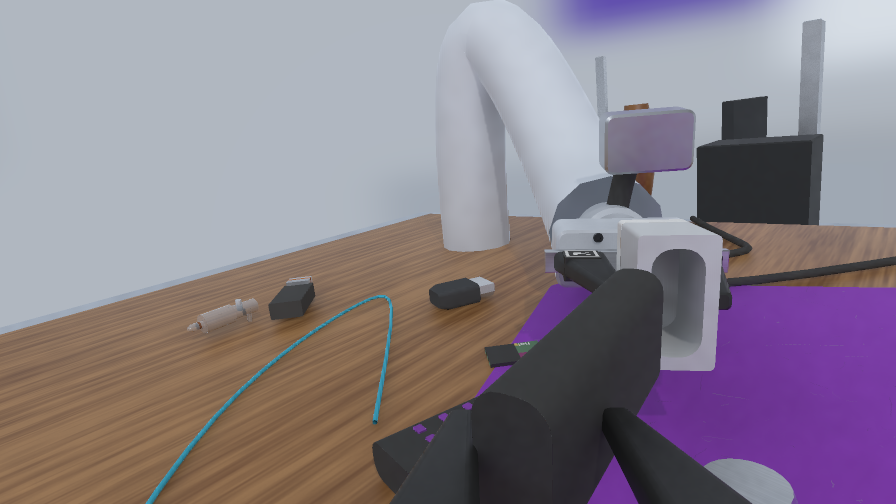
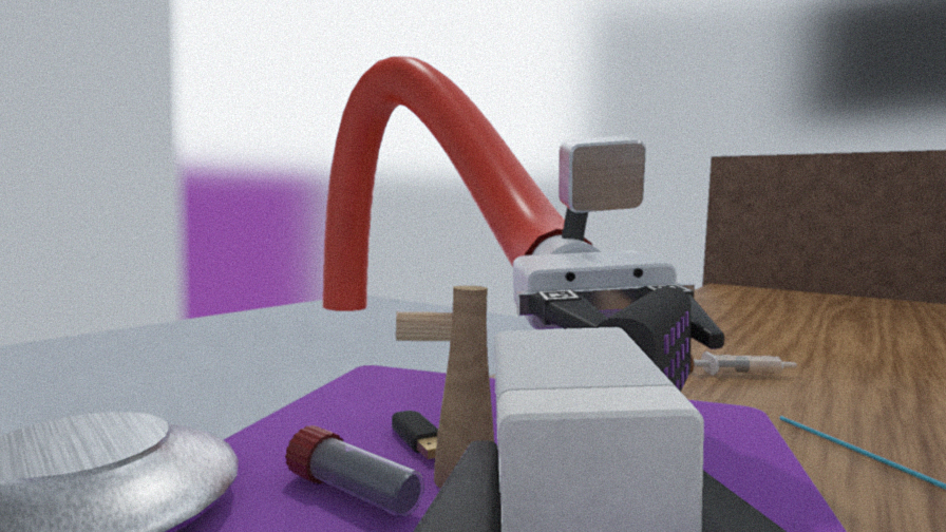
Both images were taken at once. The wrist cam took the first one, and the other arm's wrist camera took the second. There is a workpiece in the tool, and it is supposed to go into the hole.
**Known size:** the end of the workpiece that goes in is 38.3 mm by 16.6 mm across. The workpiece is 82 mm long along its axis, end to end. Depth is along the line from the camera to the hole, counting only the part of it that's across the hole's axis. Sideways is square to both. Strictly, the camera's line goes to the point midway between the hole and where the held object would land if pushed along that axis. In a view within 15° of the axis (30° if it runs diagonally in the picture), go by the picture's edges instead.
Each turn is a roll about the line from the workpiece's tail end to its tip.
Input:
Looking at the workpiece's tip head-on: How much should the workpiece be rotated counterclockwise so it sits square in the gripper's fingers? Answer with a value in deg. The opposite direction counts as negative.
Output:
+2
